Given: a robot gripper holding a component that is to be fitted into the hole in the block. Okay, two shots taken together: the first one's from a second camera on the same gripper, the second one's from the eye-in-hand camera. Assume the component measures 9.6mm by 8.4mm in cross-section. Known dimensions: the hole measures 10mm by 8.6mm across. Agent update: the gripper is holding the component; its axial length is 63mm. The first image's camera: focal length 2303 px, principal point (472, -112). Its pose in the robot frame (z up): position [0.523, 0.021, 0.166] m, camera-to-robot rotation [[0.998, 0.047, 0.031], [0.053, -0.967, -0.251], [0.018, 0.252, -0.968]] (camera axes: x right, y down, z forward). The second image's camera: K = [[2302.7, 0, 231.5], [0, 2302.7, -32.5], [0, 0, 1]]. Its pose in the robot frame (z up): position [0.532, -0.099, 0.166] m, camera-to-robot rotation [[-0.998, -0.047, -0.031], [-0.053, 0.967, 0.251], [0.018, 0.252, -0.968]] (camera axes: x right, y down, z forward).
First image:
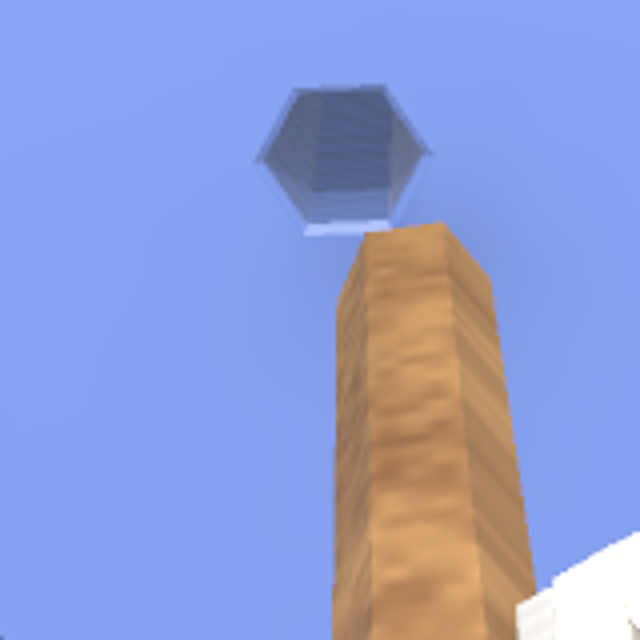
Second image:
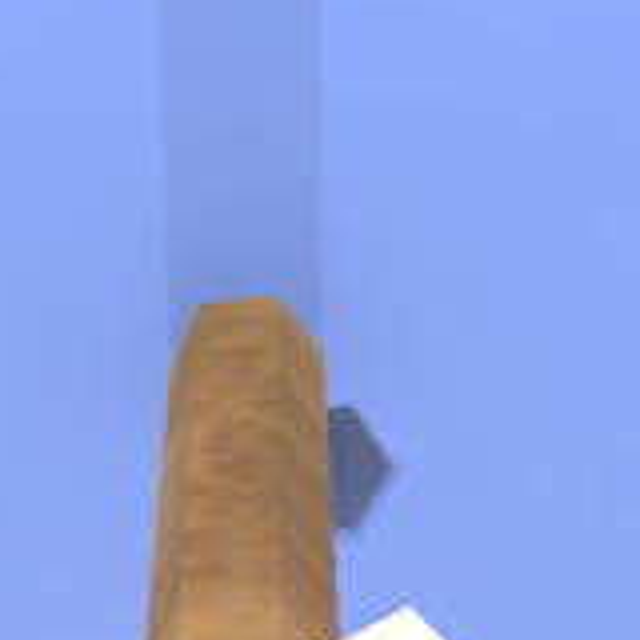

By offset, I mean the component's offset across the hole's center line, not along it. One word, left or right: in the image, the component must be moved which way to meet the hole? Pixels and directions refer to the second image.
right
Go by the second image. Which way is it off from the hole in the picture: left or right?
Left
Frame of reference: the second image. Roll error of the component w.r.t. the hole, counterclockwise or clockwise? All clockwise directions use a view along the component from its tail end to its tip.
Counterclockwise
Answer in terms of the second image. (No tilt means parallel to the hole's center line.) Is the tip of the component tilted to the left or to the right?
The tip is tilted to the right.
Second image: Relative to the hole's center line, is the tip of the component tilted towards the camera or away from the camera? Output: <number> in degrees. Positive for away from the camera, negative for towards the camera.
-1
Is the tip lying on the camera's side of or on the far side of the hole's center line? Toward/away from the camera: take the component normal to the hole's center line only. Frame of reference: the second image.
Camera's side
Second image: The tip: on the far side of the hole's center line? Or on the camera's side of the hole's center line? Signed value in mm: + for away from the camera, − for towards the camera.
-8.6
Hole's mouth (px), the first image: (343, 160)
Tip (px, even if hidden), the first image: (413, 285)
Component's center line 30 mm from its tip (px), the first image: (429, 524)
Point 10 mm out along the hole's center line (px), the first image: (337, 224)
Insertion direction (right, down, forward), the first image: [-0.02, -0.25, 0.97]
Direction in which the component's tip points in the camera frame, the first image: [-0.05, -0.23, 0.97]
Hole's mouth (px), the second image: (314, 474)
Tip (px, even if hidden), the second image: (247, 356)
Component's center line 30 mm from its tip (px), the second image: (242, 618)
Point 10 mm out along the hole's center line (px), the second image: (322, 552)
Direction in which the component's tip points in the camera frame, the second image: [0.01, -0.27, 0.96]
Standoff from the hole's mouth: 0.3 mm
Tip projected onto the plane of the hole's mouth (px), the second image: (247, 354)
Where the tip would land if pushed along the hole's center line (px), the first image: (413, 283)
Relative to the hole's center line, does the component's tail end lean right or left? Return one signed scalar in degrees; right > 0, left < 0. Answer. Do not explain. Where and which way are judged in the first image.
2
